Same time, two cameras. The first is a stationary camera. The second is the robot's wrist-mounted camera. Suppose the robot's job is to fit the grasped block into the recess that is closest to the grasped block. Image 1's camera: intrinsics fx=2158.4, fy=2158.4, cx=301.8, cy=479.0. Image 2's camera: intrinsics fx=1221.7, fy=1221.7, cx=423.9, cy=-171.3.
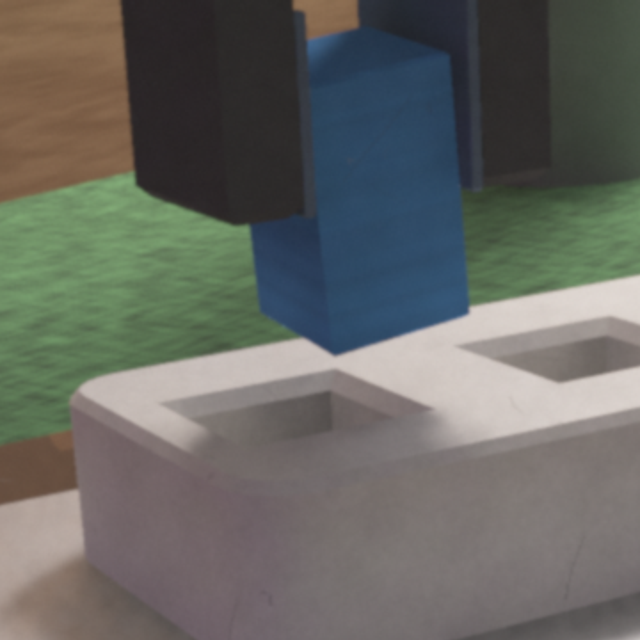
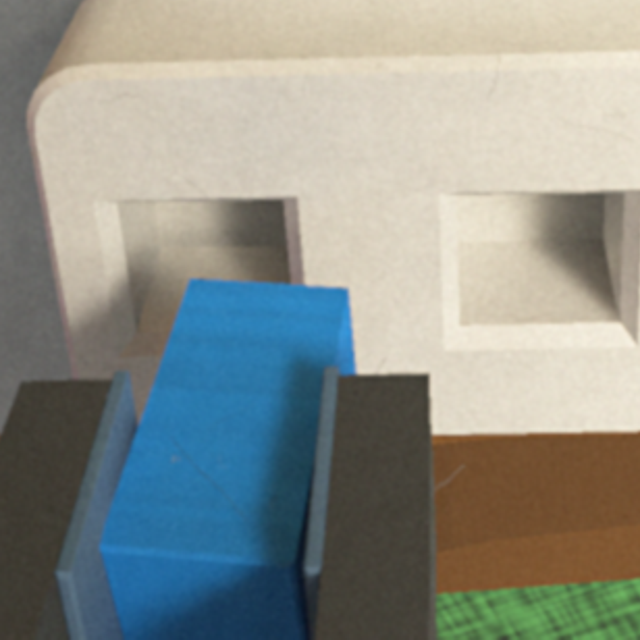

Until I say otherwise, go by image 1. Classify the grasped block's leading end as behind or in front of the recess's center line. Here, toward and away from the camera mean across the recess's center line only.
behind
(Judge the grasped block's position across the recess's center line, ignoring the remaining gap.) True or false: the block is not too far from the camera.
False
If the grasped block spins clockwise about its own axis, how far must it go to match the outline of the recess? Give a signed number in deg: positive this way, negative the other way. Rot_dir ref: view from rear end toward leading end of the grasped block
0
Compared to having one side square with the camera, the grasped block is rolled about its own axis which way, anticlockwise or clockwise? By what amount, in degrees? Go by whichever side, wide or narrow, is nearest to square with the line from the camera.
anticlockwise, 27°
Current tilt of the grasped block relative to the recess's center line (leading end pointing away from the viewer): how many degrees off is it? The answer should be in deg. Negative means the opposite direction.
+8
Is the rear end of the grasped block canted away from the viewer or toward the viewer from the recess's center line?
toward
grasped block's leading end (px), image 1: x=363, y=315
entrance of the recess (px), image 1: x=293, y=406
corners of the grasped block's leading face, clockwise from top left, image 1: x=260, y=314, x=391, y=276, x=470, y=316, x=333, y=358
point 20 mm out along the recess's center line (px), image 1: x=279, y=201
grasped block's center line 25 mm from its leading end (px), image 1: x=337, y=64
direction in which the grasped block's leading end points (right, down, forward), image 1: [0.11, 0.90, 0.43]
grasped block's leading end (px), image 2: x=277, y=336
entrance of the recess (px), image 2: x=205, y=279
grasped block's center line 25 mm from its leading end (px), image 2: x=209, y=603
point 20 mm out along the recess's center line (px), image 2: x=165, y=444
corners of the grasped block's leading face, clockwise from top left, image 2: x=190, y=275, x=349, y=285, x=359, y=393, x=209, y=383
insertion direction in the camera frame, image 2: [0.00, -0.37, 0.93]
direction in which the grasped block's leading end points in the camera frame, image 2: [0.11, -0.47, 0.88]
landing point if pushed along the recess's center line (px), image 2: x=285, y=278
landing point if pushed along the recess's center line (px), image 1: x=368, y=391
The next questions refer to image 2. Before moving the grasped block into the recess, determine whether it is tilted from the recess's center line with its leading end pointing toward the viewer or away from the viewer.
toward
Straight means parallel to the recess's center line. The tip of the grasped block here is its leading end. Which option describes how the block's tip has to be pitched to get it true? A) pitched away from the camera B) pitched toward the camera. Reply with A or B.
A
